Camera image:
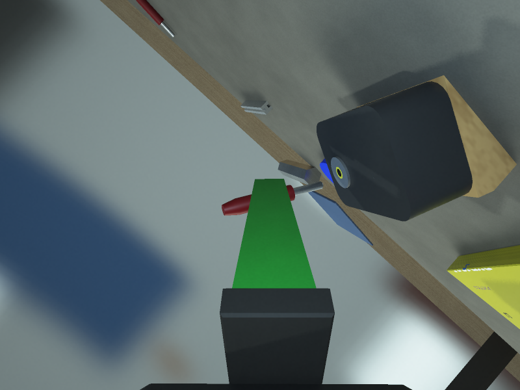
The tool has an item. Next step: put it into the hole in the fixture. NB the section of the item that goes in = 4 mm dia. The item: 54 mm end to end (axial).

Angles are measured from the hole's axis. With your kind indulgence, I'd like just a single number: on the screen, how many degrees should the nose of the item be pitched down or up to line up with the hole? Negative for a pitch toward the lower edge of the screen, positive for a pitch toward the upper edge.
+7°
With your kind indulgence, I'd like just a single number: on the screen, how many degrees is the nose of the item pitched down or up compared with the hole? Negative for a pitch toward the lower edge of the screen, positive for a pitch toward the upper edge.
-7°
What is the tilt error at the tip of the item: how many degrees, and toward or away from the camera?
11° away from the camera
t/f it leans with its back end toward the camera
true
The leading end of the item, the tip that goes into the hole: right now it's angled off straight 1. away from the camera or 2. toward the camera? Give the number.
1
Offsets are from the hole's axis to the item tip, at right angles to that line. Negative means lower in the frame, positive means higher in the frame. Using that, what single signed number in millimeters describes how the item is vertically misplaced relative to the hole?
-2.4 mm
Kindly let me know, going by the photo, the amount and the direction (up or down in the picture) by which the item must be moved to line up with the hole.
Up, 2.4 mm
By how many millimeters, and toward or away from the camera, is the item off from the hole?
3.4 mm toward the camera.
